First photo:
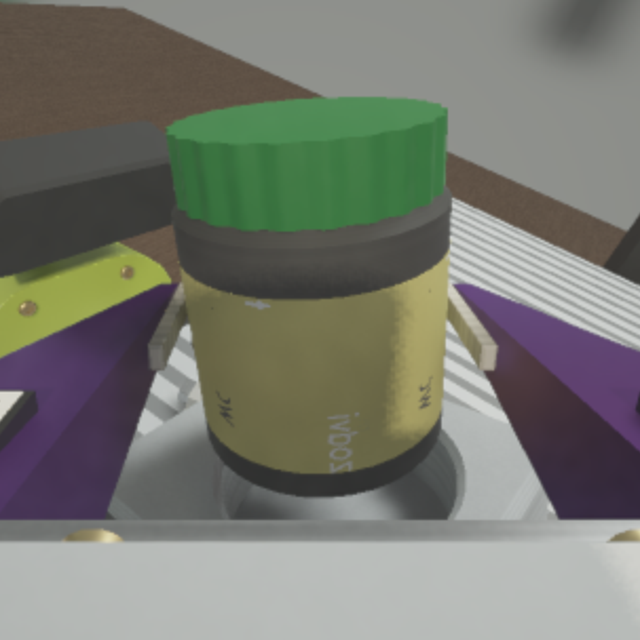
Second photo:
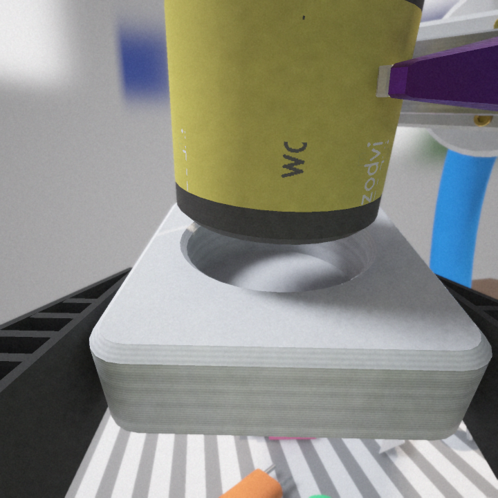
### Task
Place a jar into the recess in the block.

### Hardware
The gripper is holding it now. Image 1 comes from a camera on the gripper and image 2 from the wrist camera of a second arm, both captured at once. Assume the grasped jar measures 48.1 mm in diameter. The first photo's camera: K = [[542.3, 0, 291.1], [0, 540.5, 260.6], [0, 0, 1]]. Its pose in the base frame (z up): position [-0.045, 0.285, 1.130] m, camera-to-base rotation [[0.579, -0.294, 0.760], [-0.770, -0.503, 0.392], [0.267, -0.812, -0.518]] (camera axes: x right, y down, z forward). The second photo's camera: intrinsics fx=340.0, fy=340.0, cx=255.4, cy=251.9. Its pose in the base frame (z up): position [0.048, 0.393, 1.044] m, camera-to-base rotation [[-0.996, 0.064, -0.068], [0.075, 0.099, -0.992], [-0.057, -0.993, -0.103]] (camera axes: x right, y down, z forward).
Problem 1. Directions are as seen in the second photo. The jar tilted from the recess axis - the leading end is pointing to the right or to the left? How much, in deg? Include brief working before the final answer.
Leading end at [275, 206]
30 mm back along its center line: [285, 70]
If it were straight, that would be at [280, 70]
The difference has a component of 5.6 px to the right
At about 4.82 px/mm, that's 5.6 / 4.82 = 1.2 mm
Its rear end leans asin(1.2 / 30) = 2° that way, so its leading end points to the left
=> Left, 2 degrees
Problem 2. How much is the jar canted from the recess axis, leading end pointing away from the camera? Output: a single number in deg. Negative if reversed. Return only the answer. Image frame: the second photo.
-2
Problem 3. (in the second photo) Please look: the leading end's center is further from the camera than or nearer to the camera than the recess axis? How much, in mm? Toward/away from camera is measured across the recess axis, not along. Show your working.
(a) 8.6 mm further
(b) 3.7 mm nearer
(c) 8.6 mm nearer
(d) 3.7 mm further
The second photo: leading end at [275, 206], recess at [277, 236]
The first photo: leading end at [323, 413], recess at [336, 462]
Let g be the gap along the axis, d the offset away from the second photo's camera, and s the offset to the right in the second photo
s ≈ -0.7 mm
In the second photo it looks 7.4 mm out along the axis: 0.9 g + 0.44 d = 7.4
In the first photo it looks 9.6 mm out along the axis: 0.76 g - 0.44 d - 0.48 s = 9.6
Solving: g = 10.0 mm, d = -3.7 mm
=> b
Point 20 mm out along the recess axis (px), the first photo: [331, 380]
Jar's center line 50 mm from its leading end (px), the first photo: [308, 182]
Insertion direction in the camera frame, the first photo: [0.07, 0.94, 0.34]
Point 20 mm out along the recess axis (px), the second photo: [280, 162]
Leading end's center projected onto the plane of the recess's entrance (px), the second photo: [274, 242]
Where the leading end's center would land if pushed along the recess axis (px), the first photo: [325, 452]
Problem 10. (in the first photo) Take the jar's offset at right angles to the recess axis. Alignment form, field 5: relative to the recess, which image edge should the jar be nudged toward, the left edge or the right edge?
Right edge
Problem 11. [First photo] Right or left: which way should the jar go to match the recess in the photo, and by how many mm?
Right, 2.2 mm
